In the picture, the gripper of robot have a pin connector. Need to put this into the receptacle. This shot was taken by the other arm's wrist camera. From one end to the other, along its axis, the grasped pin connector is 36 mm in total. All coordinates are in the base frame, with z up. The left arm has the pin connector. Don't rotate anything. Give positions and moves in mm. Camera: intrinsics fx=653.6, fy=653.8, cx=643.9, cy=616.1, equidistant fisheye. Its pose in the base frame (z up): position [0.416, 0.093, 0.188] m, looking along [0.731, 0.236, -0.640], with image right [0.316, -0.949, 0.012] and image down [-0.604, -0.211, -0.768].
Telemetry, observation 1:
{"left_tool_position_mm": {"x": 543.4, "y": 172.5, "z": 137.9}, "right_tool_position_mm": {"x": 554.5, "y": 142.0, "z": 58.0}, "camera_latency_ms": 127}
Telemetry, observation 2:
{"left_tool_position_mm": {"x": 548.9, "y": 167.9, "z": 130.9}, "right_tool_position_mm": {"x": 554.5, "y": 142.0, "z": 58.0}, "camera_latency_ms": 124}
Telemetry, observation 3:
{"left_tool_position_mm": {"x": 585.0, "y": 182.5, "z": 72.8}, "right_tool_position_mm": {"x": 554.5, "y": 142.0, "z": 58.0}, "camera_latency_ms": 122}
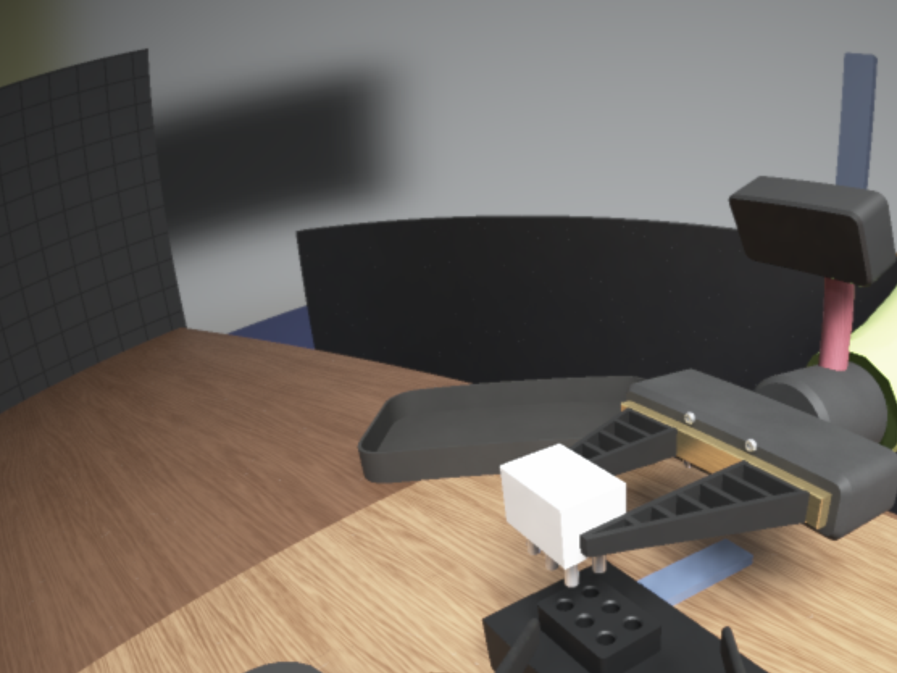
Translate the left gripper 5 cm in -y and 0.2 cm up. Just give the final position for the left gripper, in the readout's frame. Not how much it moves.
{"x": 585.0, "y": 132.5, "z": 74.8}
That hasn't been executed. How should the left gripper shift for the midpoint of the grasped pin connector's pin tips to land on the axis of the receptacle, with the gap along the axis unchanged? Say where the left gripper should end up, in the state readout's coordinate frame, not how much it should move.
{"x": 575.9, "y": 166.9, "z": 72.8}
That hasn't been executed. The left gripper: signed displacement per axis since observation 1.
{"x": 41.6, "y": 10.0, "z": -65.1}
